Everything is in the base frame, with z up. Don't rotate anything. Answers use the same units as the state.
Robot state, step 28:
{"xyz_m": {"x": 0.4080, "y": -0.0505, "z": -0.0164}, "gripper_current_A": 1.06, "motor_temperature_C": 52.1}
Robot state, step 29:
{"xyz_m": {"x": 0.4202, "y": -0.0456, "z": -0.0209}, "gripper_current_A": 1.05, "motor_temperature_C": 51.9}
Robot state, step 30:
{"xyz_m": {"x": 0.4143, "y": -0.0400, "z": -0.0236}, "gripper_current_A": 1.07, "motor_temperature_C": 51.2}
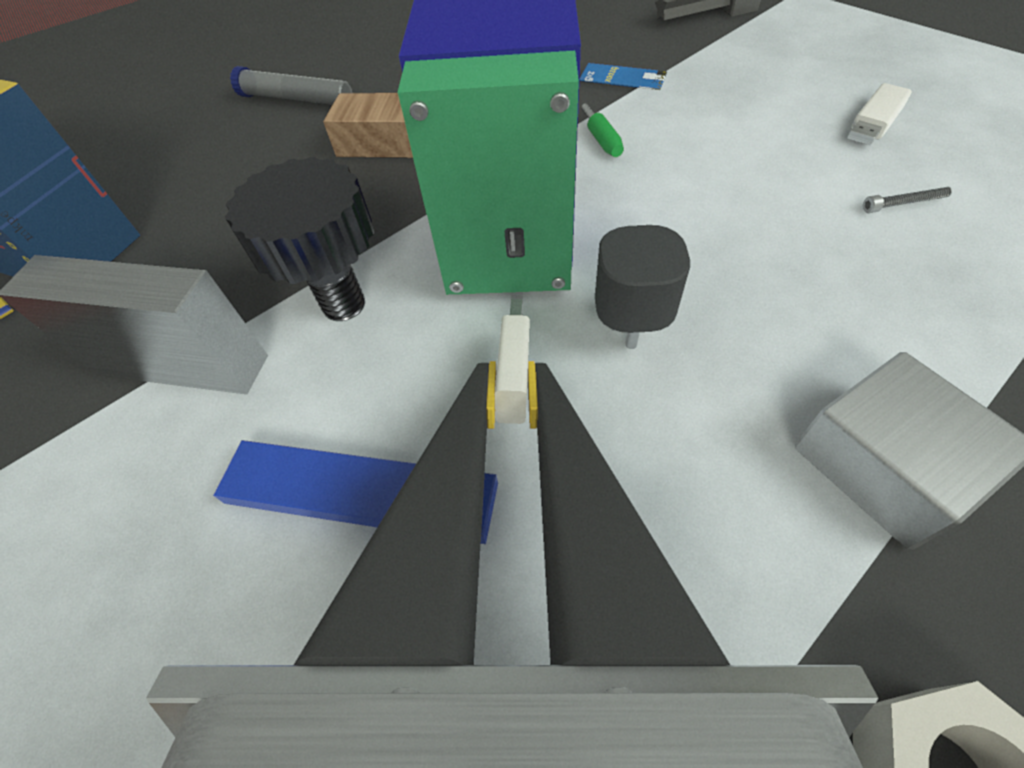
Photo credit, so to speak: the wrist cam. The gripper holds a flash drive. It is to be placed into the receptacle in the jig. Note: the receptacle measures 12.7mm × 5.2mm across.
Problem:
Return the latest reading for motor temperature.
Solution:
51.2 C
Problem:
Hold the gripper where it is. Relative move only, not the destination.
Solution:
{"x": 0.0000, "y": 0.0000, "z": 0.0000}
